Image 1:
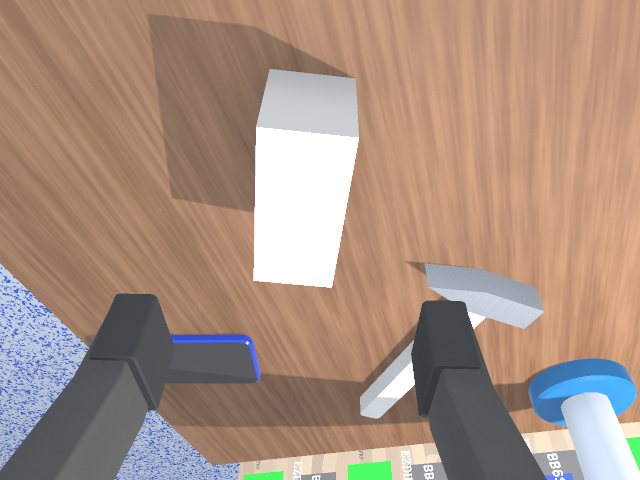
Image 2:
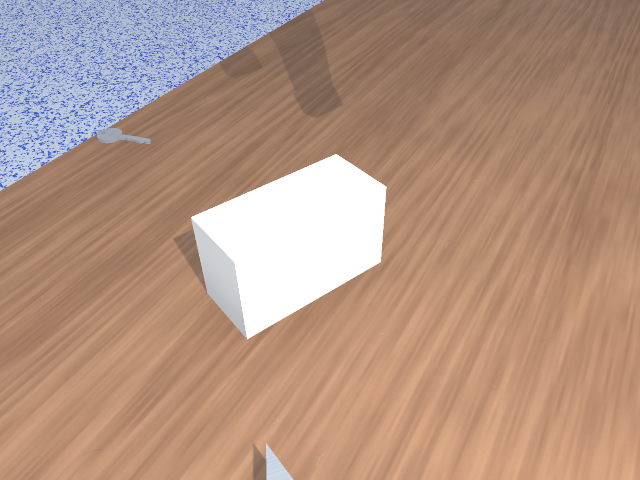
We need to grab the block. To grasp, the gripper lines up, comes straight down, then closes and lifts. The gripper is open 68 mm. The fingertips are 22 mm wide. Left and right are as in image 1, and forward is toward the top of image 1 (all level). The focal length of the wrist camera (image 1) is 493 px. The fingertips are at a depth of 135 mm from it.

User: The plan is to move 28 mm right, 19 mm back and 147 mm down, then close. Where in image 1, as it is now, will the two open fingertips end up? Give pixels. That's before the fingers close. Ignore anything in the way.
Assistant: (300, 118) and (432, 120)

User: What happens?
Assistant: A finger hits the block on the way in.

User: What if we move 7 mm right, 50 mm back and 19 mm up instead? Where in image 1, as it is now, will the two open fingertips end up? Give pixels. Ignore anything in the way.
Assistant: (207, 468) and (422, 475)

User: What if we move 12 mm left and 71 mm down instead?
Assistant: (183, 172) and (363, 175)
